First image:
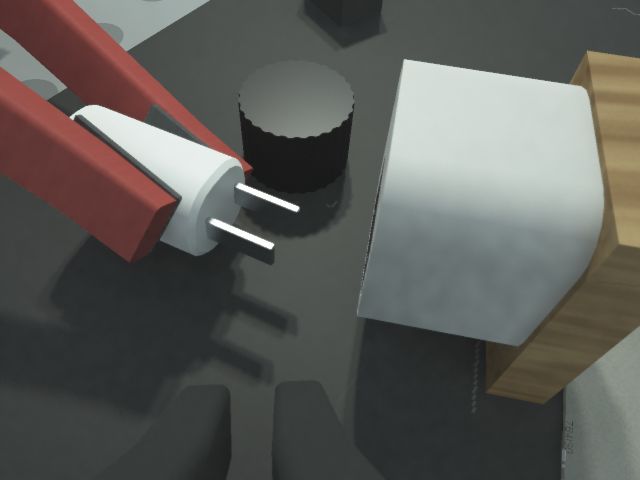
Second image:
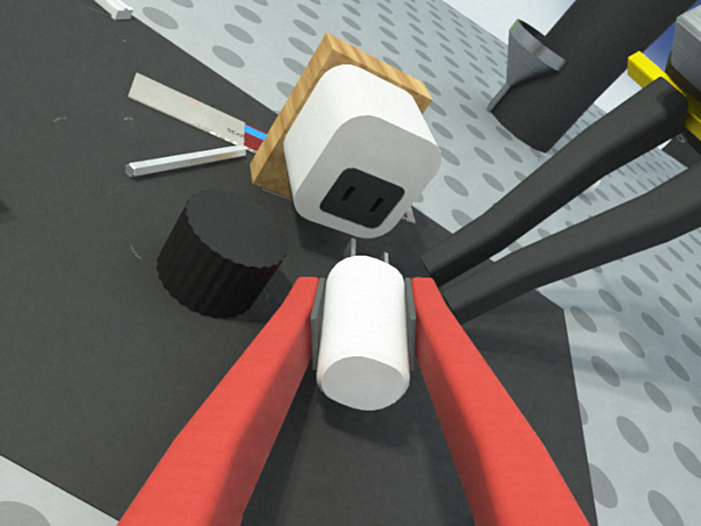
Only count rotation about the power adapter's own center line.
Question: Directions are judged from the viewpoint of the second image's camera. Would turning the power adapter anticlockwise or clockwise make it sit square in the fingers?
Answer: Anticlockwise
